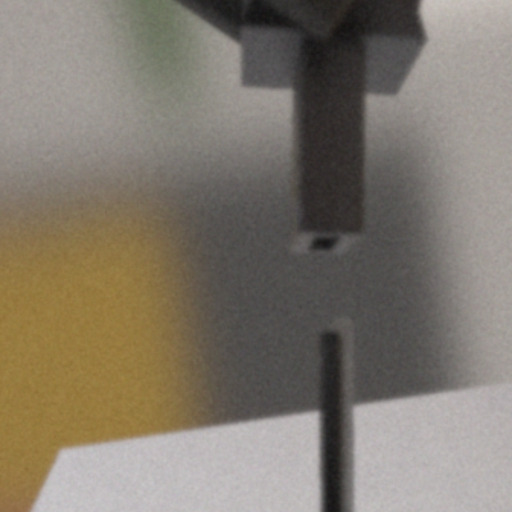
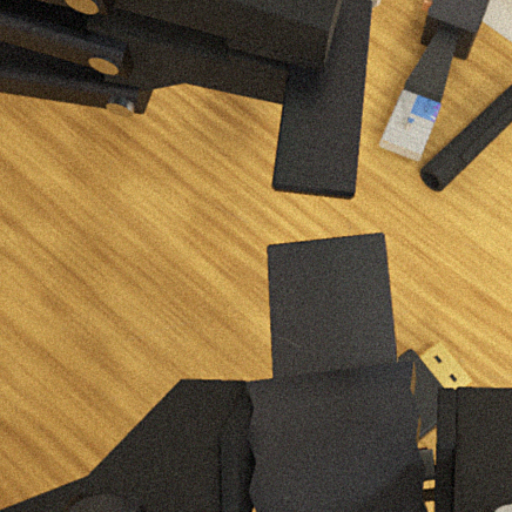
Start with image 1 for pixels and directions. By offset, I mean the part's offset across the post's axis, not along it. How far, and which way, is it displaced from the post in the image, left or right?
1.3 mm left

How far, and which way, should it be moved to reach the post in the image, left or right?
1.3 mm right

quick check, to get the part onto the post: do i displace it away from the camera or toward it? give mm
toward the camera, 3.0 mm

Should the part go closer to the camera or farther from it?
Closer

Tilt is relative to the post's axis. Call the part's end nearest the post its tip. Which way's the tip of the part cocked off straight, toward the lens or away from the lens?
Toward

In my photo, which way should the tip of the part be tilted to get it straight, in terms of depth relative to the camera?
Away from the camera
